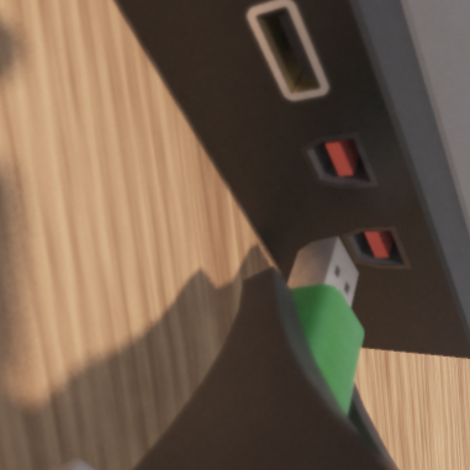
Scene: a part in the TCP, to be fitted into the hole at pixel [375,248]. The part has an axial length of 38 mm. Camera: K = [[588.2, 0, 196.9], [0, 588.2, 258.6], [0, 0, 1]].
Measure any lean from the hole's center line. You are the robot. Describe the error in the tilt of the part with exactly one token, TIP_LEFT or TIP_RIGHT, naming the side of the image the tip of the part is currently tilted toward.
TIP_LEFT

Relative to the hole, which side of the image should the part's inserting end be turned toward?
Right

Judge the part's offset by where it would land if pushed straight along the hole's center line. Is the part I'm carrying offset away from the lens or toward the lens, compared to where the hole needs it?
It's offset toward the lens.

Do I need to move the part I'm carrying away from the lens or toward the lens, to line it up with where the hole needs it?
I need to move it away from the lens.

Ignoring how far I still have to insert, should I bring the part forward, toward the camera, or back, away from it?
I should bring it back.

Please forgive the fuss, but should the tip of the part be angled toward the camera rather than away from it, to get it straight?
Yes

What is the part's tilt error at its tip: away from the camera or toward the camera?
The tip is off by 9° away from the camera.

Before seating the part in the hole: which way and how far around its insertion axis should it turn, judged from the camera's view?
clockwise 6°

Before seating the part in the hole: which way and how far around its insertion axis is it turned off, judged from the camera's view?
counterclockwise 6°

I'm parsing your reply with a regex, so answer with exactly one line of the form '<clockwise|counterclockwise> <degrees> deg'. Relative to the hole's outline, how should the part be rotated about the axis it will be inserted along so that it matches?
clockwise 6 deg

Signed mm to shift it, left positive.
-6.6 mm

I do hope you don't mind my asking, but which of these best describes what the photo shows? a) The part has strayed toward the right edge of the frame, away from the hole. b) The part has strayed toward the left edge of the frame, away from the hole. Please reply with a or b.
b

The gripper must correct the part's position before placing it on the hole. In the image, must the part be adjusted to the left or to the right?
To the right
